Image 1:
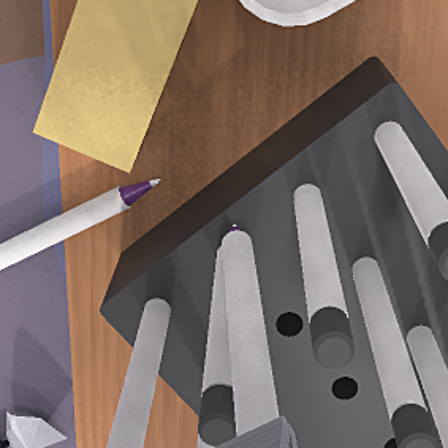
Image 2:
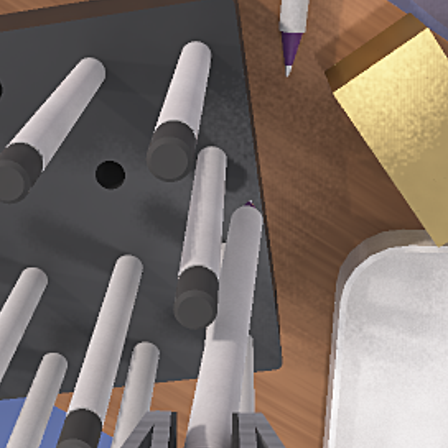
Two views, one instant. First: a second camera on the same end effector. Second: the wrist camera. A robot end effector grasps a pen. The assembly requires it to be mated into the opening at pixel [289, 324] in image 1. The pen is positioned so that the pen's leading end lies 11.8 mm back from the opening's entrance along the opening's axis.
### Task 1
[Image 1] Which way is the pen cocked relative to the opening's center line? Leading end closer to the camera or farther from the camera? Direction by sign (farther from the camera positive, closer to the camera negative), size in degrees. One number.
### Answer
-2
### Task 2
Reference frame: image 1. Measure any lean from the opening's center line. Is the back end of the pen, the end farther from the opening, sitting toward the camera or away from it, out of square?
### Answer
Away from it
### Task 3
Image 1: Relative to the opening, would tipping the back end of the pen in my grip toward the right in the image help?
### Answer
No
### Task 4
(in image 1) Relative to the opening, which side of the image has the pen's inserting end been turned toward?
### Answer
Left
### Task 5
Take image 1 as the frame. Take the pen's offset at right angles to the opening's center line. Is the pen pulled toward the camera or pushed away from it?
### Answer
pulled
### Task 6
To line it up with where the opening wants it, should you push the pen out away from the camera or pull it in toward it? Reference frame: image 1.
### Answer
Push out
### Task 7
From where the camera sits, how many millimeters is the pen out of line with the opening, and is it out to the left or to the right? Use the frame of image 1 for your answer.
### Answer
17.4 mm, to the left
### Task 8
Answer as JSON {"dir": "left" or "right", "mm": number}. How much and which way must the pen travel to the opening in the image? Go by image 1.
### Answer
{"dir": "right", "mm": 17.4}
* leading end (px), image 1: (234, 225)
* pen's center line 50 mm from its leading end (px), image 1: (242, 294)
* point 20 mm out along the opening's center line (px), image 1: (291, 351)
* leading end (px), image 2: (250, 201)
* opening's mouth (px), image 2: (110, 175)
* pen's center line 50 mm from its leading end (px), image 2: (238, 271)
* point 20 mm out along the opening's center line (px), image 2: (101, 195)
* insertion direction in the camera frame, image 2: [0.06, -0.40, 0.91]
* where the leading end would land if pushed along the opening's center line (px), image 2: (249, 189)
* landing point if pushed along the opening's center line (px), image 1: (235, 213)
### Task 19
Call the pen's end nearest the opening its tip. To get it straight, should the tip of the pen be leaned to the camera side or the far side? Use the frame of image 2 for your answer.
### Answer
Lean it 3° to the far side.
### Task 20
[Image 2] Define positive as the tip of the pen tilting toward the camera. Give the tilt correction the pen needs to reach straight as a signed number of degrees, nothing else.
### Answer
-3
